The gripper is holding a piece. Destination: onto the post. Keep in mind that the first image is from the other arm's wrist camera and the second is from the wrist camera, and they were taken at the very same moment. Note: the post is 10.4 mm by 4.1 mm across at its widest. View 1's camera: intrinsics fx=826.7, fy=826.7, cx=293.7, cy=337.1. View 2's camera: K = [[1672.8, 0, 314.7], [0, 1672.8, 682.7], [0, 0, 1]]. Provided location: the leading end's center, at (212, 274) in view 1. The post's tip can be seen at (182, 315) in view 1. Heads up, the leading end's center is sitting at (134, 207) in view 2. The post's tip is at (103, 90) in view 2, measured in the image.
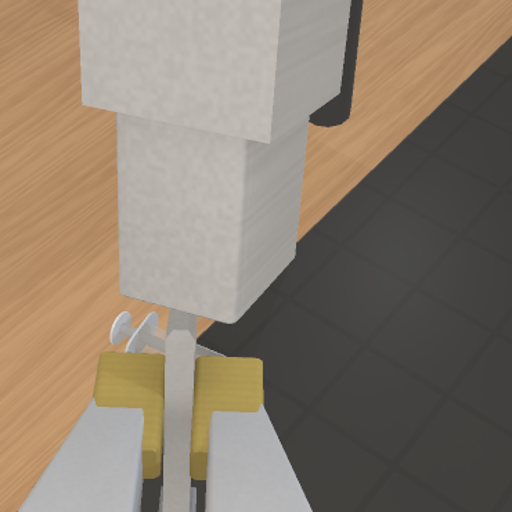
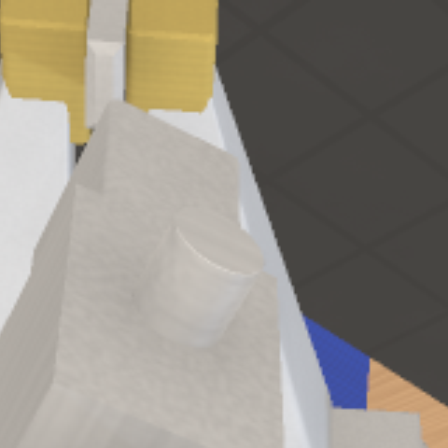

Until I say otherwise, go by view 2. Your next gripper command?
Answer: Twist the piece 24° counterclockwise, as seen from its rear end. Move the piece 4.5 mm left and 7.8 mm toward the camera. Then guide it straight on.

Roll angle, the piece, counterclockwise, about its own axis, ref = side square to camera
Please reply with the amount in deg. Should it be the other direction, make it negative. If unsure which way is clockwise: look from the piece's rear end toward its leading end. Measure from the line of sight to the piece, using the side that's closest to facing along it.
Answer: -22

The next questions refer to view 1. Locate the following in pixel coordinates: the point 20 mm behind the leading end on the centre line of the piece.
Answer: (219, 122)

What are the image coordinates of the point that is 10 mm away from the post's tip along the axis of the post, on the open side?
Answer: (184, 252)

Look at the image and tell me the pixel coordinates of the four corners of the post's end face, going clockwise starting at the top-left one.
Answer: (176, 301), (190, 301), (188, 330), (173, 329)

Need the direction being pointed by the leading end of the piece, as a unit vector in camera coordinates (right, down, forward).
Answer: [-0.09, 0.85, 0.51]

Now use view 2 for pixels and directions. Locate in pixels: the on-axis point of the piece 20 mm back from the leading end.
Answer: (127, 308)

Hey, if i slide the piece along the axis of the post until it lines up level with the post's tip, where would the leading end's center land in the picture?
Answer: (137, 159)

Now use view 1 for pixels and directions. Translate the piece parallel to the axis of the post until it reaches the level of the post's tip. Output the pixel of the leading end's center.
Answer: (209, 345)
